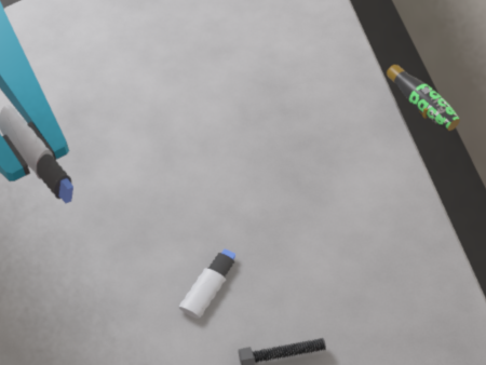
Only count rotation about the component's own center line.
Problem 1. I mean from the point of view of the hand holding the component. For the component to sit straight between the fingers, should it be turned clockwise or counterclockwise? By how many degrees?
17 degrees clockwise
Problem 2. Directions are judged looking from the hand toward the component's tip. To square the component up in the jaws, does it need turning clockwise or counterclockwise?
Clockwise
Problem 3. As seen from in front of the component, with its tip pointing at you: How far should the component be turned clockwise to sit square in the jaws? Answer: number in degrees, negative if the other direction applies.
-17
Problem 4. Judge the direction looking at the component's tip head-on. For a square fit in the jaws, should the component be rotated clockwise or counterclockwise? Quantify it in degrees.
17 degrees counterclockwise
